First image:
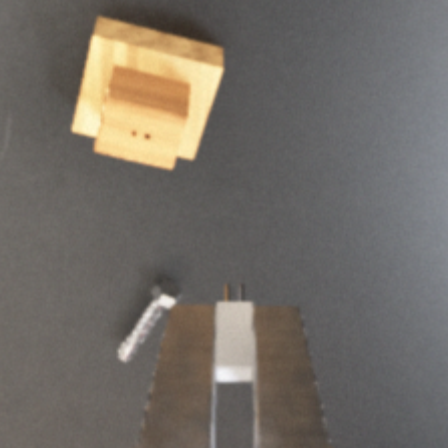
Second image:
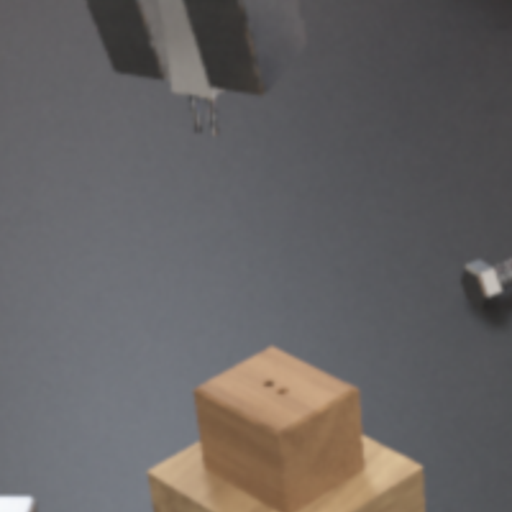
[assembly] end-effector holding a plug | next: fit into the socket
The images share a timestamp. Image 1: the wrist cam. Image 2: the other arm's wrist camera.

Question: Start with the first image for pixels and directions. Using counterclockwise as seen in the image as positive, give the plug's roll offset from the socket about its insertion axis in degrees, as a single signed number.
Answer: 16.1
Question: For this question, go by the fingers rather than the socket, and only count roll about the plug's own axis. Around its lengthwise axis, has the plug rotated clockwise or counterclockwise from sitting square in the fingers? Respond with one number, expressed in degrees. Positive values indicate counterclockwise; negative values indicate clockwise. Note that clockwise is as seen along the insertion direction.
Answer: 0.0
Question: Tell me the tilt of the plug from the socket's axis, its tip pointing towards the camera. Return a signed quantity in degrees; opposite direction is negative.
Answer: -1.4
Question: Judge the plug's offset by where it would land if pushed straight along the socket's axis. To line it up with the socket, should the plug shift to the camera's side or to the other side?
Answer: the camera's side
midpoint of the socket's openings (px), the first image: (140, 135)
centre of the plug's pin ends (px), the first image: (234, 285)
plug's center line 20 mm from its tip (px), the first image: (234, 369)
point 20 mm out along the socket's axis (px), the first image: (130, 201)
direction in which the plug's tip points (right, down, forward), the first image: [0.01, -0.61, 0.79]
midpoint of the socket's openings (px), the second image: (275, 387)
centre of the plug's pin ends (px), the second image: (206, 132)
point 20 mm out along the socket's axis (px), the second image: (259, 240)
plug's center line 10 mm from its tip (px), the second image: (196, 58)
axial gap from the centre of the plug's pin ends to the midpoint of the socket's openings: 23.5 mm
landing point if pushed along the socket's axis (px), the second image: (226, 295)
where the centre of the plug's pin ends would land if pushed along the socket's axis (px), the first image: (235, 203)
